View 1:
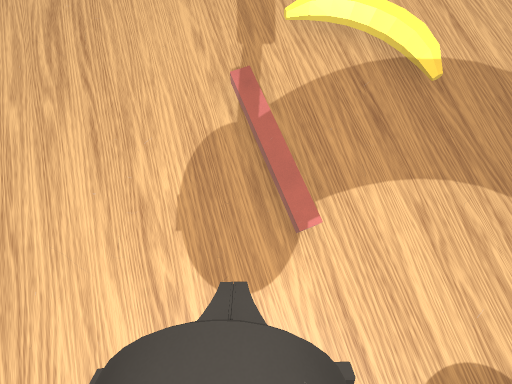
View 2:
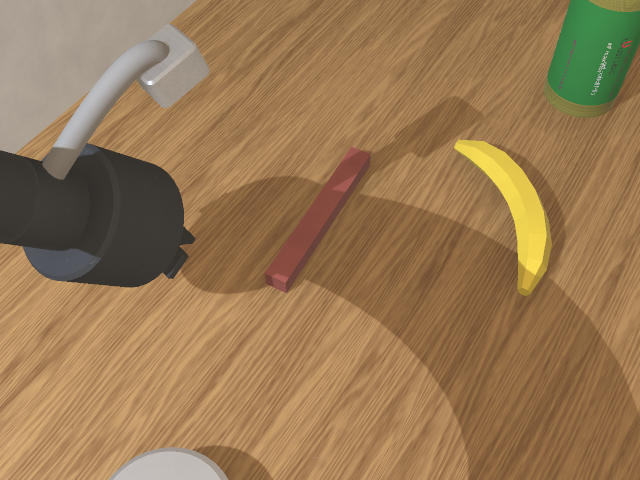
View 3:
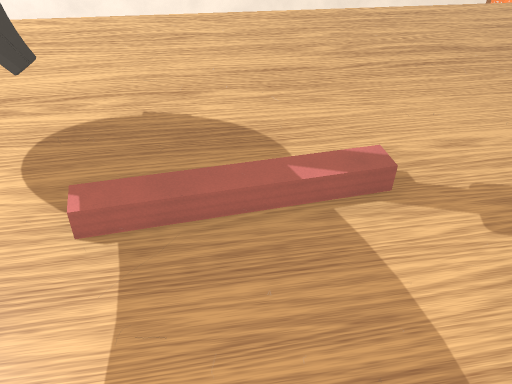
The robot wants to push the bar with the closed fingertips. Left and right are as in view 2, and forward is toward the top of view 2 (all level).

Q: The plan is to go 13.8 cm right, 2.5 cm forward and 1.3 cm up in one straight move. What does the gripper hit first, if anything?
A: Nothing
